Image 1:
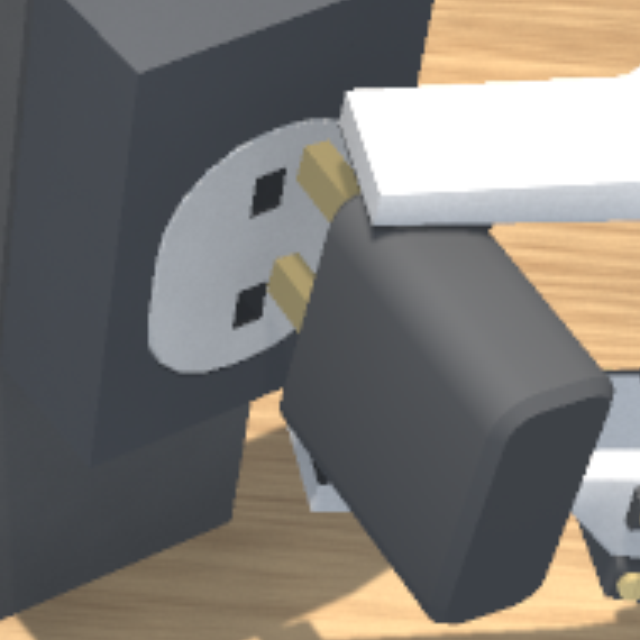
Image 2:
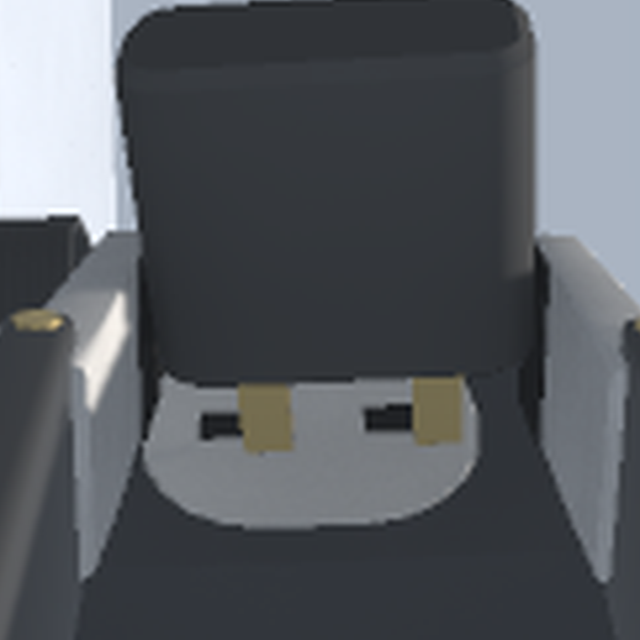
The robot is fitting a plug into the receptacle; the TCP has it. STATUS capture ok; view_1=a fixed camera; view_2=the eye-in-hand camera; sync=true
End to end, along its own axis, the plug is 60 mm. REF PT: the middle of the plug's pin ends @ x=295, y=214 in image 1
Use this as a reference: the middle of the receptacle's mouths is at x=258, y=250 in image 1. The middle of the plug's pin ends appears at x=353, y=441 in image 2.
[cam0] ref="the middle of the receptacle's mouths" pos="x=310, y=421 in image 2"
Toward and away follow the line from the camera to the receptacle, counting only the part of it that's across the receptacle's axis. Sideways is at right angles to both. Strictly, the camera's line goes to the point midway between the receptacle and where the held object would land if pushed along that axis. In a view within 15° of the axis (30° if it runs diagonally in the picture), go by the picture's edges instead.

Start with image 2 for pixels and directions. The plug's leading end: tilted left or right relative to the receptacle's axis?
right
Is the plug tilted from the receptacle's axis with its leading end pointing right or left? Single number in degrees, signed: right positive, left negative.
3
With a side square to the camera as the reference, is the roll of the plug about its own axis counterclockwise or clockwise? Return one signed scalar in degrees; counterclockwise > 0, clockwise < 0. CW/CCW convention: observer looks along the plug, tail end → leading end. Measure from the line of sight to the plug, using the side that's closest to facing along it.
-2
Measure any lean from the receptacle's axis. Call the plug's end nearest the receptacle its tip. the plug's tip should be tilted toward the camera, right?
no
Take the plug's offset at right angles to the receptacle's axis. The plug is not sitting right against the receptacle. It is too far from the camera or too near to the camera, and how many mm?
Too near to the camera, by 4.6 mm.
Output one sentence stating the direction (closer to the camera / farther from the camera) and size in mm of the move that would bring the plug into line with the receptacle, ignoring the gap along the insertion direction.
Move it 4.6 mm farther from the camera.
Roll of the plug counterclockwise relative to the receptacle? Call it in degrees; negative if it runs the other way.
-3
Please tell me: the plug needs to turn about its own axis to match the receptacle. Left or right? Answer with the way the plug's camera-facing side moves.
right
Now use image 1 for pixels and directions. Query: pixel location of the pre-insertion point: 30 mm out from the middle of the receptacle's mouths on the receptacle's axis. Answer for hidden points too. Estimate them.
x=384, y=381
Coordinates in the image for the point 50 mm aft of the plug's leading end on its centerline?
x=485, y=460
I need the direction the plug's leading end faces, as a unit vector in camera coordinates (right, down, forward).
[-0.44, -0.68, 0.59]
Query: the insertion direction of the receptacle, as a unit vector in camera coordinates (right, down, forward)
[-0.51, -0.62, 0.59]
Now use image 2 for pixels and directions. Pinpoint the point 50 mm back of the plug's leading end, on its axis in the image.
x=329, y=107
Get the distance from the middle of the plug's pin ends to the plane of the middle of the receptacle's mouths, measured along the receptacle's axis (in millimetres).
1.0 mm
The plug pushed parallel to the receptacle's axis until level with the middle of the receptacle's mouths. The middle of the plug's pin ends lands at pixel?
x=353, y=446
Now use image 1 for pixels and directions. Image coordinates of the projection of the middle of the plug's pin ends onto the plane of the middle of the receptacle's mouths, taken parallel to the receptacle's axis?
x=291, y=210
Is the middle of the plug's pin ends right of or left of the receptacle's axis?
right
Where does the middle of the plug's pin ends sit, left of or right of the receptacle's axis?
right
